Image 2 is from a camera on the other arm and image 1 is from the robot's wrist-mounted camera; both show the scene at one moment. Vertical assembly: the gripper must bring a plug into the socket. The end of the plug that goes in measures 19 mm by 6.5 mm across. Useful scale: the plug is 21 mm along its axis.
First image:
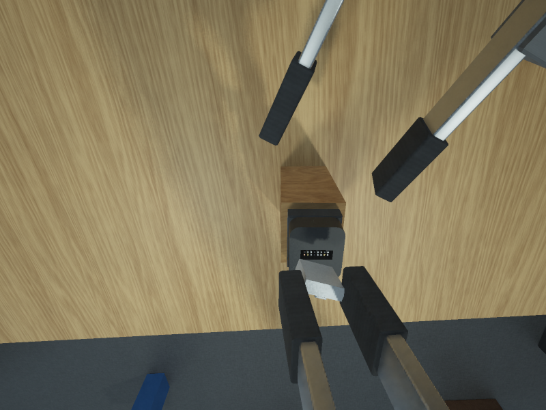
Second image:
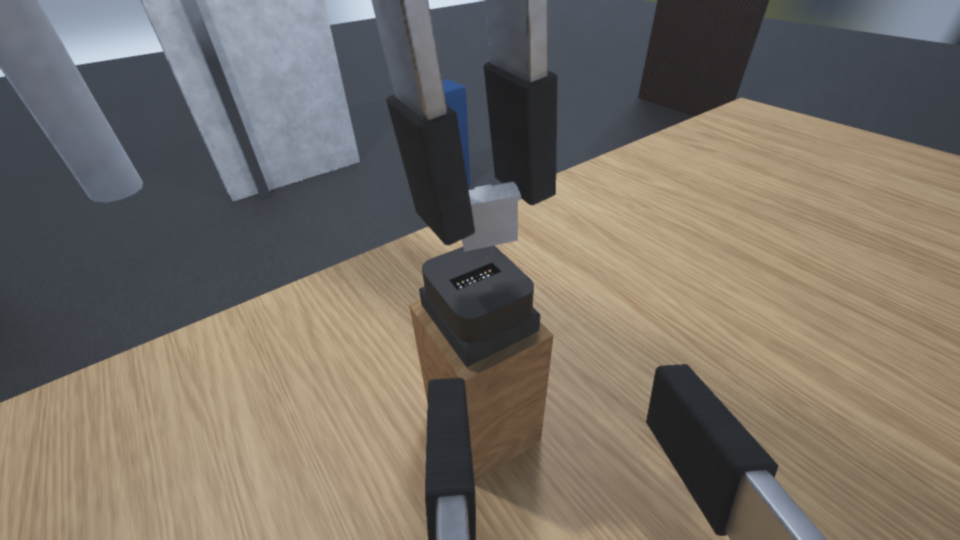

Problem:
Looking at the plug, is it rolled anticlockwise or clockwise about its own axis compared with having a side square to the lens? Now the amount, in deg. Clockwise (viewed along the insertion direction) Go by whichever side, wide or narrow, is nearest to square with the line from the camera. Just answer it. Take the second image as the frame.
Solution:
anticlockwise, 11°
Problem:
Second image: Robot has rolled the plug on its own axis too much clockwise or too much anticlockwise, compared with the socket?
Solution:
clockwise
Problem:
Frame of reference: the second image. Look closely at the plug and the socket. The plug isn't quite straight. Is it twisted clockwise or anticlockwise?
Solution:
clockwise
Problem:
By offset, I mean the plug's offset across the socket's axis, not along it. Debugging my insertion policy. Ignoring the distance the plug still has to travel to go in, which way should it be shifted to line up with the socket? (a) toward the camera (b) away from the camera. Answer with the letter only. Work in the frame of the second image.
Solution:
b
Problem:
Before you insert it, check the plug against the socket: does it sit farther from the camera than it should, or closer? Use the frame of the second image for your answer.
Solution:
Closer
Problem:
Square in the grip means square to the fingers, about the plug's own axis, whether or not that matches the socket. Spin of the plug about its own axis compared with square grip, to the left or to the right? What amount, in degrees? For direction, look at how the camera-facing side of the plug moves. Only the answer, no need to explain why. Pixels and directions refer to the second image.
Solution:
left, 19°
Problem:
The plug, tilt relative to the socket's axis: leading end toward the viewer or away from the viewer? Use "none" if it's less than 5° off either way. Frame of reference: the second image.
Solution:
away
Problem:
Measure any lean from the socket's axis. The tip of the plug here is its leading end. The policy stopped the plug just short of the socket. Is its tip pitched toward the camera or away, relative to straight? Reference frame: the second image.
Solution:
Its tip is pitched away from the camera.
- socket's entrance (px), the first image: x=316, y=254
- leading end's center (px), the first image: x=313, y=267
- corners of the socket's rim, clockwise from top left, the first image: x=300, y=250, x=333, y=250, x=332, y=259, x=300, y=259
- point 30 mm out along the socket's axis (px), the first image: x=324, y=290
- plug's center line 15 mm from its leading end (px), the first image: x=321, y=283
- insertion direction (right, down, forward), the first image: [0.02, -0.42, 0.91]
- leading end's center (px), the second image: x=489, y=240
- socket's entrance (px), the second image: x=475, y=275
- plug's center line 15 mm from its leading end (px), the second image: x=487, y=207
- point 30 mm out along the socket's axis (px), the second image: x=472, y=207
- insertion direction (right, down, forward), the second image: [0.03, 0.77, 0.64]
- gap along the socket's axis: 1.74 cm
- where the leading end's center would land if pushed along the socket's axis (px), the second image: x=489, y=277
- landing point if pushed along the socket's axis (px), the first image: x=310, y=249
